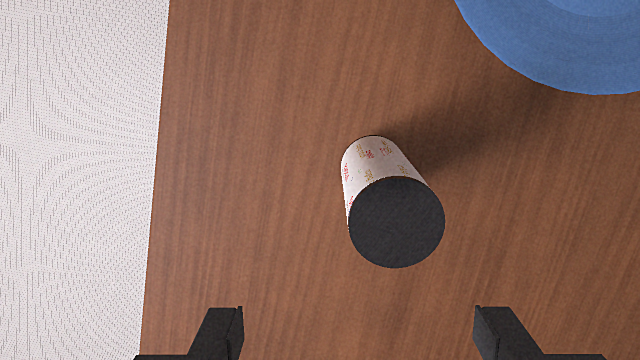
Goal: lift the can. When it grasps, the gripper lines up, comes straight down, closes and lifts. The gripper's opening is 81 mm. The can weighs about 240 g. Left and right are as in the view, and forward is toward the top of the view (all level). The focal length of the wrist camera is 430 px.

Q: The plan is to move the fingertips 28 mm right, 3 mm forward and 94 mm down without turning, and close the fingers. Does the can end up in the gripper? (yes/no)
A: yes

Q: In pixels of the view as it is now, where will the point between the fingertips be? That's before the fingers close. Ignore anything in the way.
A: [396, 218]

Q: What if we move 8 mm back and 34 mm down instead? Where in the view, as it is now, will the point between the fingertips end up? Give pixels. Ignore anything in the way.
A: [352, 291]

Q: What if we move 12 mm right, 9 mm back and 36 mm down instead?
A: [379, 292]

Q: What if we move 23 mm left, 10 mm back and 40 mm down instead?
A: [301, 289]

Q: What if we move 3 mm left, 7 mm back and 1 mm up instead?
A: [350, 339]

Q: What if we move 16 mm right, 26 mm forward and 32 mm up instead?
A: [428, 307]
